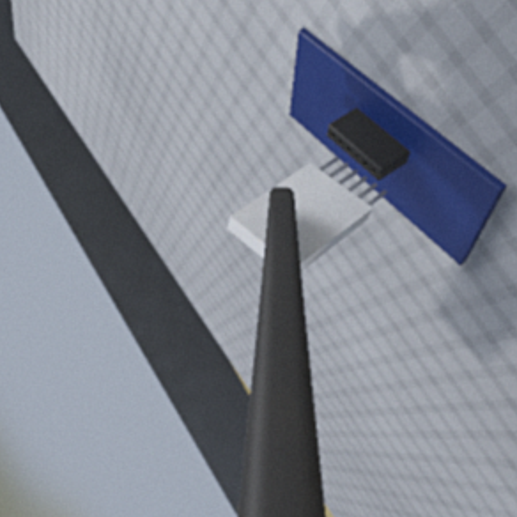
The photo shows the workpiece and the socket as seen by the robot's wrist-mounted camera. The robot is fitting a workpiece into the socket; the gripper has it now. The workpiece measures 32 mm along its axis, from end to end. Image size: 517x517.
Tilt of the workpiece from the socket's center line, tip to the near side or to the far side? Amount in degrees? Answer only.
Far side, 13 degrees
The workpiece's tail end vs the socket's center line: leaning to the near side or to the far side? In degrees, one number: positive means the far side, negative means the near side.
-13
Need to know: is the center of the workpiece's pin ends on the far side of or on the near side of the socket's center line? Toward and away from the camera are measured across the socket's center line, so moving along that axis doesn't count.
Near side
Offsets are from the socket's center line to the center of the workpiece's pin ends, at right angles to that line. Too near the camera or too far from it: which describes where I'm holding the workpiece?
Too near the camera.
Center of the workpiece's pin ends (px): (360, 174)
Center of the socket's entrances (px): (352, 152)
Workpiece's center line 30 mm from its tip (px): (266, 242)
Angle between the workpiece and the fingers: 43 degrees
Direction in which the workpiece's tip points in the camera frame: [0.72, -0.48, 0.50]
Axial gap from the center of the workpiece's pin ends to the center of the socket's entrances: 3.2 mm
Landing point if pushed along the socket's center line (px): (372, 167)
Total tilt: 13 degrees
